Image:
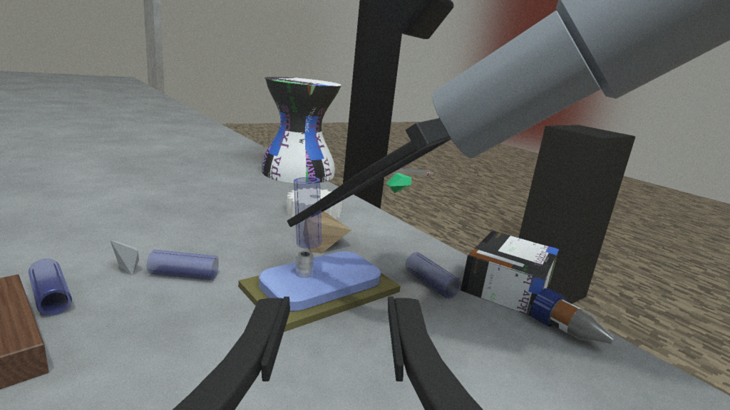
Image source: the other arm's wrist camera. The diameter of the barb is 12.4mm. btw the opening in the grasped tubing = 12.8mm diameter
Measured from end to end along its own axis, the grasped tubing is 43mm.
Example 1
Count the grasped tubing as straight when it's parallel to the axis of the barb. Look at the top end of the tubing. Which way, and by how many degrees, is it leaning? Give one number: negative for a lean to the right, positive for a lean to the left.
+6°

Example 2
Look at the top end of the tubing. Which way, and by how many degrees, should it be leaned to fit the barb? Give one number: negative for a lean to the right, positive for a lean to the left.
-6°

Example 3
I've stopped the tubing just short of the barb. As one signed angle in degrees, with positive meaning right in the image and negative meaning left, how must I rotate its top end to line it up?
6°

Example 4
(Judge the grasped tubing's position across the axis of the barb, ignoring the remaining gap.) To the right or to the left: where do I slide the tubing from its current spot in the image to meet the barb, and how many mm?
To the left, 2.1 mm

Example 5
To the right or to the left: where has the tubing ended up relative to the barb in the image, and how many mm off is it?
To the right, 2.1 mm

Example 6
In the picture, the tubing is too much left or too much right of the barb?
Too much right

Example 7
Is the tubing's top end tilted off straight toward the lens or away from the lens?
Away from the lens, 3 degrees.

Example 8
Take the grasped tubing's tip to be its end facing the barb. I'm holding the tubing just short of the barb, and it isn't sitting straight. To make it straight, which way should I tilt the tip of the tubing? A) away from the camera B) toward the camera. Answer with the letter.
A

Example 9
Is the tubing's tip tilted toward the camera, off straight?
Yes.
